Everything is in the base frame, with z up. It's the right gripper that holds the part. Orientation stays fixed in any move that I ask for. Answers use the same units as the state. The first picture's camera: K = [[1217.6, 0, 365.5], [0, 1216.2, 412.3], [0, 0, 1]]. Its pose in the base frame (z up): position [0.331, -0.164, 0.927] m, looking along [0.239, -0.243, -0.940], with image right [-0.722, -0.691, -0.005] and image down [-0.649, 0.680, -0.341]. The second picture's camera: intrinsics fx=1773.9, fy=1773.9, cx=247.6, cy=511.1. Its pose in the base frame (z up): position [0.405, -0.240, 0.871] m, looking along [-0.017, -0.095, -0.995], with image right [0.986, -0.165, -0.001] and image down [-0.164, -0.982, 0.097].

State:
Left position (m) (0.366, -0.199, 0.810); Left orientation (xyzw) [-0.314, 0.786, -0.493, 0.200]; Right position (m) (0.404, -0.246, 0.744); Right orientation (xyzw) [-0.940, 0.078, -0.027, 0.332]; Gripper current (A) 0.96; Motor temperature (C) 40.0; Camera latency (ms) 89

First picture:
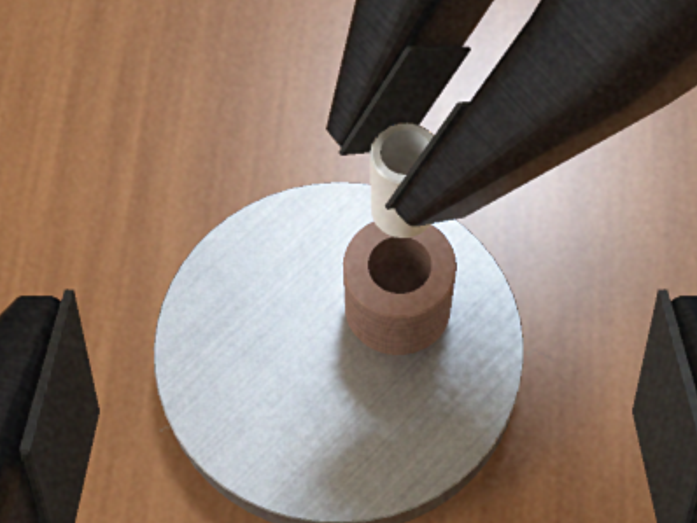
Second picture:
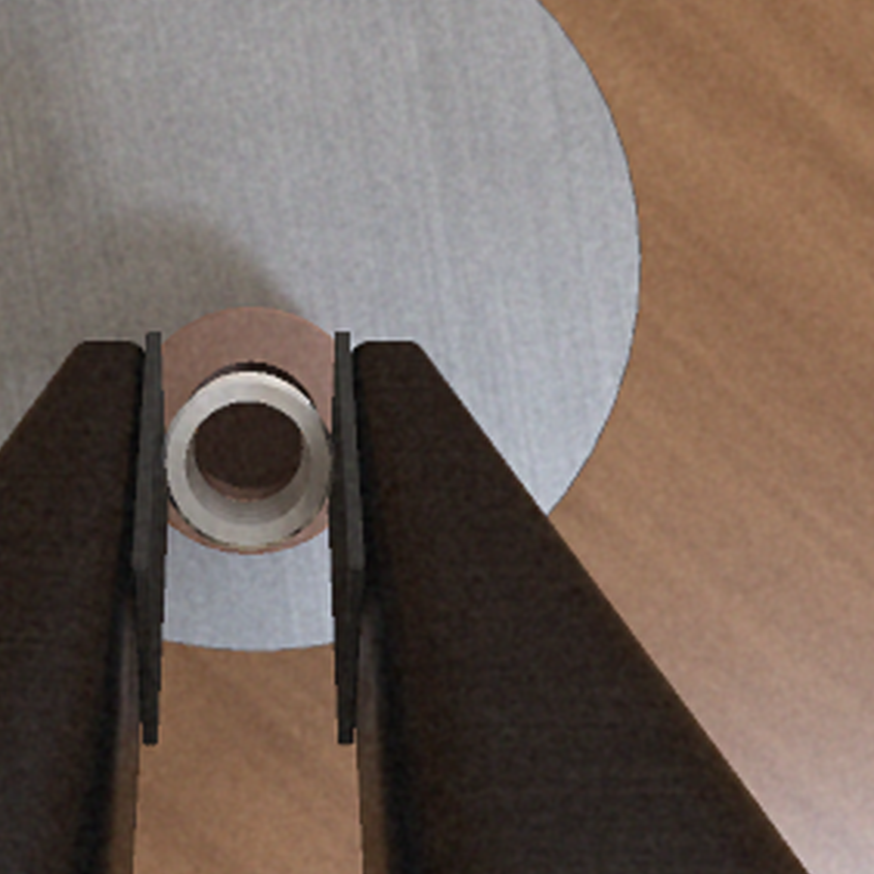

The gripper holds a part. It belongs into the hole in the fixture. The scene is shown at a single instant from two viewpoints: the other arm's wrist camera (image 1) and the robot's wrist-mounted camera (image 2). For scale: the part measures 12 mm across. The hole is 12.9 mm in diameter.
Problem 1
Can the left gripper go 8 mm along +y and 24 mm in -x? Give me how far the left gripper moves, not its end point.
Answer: (-0.024, 0.008, 0.000)
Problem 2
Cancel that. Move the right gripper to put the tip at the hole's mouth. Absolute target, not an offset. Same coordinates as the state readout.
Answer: (0.404, -0.246, 0.721)
